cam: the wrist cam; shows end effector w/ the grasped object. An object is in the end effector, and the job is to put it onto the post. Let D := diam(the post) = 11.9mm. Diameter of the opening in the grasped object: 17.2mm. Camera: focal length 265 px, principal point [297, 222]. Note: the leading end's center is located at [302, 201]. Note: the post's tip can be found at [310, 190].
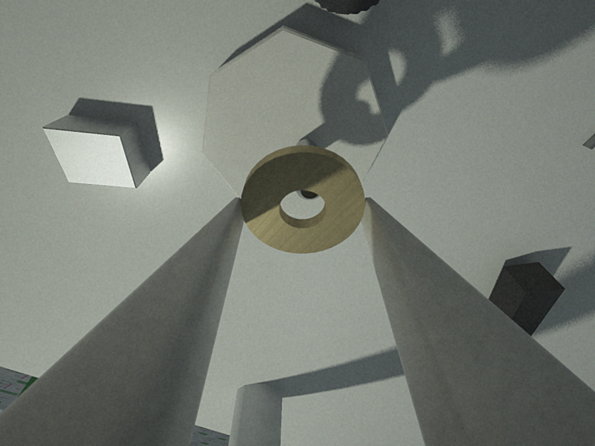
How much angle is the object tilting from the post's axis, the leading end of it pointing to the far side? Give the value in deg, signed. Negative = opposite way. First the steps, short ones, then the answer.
If it were straight, the object would be seen about 34° from end-on
It's seen about 34° from end-on
Its rear end leans 34 - 34 = 0°
=> 0

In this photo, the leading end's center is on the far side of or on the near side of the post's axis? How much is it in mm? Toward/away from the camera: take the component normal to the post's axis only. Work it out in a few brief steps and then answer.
Leading end at [302, 201], post at [310, 190]
Gap along the axis ≈ 9.1 mm
Pushed straight on, it lands at [301, 188]
Its miss has a component of 2.8 px to the near side
Scale that way ≈ 2.1 px/mm
Offset = 2.8 / 2.1 = 1.3 mm
=> Near side, 1.3 mm
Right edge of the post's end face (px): [320, 190]
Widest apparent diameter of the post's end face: 19 px
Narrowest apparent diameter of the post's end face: 16 px
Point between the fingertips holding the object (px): [302, 208]
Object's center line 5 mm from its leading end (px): [302, 209]
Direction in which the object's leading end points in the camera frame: [0.00, -0.63, 0.78]
